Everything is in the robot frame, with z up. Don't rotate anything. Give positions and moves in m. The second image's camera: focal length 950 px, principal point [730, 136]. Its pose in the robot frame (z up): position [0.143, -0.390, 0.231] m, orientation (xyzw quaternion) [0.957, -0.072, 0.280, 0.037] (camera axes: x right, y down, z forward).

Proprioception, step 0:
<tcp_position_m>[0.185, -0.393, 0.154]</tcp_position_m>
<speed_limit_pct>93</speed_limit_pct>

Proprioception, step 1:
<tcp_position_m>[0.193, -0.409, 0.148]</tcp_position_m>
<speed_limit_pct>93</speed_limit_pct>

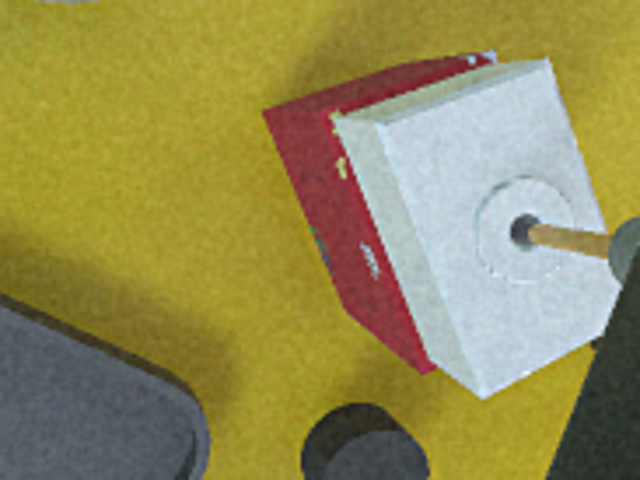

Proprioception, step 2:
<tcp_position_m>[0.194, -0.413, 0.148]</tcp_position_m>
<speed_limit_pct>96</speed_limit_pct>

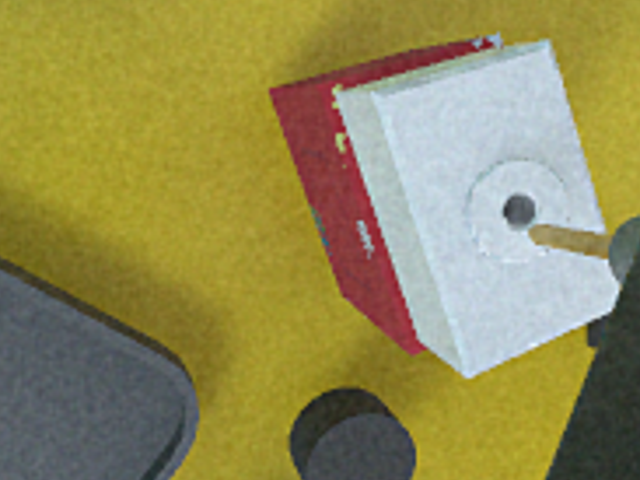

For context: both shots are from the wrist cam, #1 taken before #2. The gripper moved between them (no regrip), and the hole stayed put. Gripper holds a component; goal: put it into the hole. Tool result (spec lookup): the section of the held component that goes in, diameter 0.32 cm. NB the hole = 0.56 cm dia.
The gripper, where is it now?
[0.194, -0.413, 0.148]
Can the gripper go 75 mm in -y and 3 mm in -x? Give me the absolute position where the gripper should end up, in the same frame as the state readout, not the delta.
[0.191, -0.488, 0.148]
